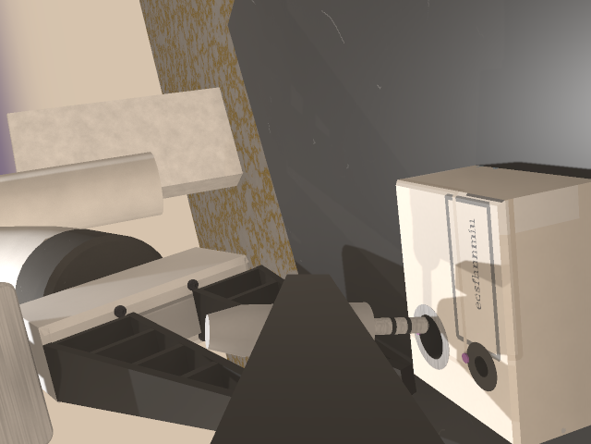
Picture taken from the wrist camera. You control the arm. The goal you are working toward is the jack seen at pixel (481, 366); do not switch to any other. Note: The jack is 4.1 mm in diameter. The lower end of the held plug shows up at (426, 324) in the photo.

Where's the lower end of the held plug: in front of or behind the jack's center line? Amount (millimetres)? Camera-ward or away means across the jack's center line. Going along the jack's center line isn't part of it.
Behind, 15.6 mm
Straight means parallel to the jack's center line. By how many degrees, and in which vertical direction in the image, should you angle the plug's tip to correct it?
11.9° up
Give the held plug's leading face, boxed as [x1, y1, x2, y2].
[423, 319, 428, 330]
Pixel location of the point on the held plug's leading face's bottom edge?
(426, 330)
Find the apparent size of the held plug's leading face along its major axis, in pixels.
11 px
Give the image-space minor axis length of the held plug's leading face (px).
5 px
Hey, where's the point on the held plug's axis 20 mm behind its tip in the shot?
(338, 327)
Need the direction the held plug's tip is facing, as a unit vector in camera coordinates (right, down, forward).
[0.96, 0.02, 0.27]
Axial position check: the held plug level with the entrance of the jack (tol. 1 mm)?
Yes
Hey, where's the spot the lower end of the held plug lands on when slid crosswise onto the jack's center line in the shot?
(479, 367)
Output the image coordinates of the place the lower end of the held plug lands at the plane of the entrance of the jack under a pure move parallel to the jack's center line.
(427, 324)
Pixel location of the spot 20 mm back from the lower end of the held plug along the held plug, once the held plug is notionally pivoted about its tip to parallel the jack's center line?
(342, 347)
